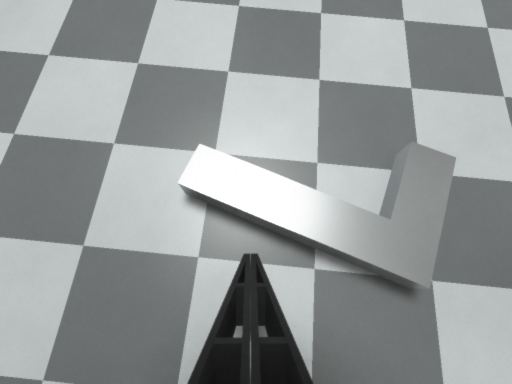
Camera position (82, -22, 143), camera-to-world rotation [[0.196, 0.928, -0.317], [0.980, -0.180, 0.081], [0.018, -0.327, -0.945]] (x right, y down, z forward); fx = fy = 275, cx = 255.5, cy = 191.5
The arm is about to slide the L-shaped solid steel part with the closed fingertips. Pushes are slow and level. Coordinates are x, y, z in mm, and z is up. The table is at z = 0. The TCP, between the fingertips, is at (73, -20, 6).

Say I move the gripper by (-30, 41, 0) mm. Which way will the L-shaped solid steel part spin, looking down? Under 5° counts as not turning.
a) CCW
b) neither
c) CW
c
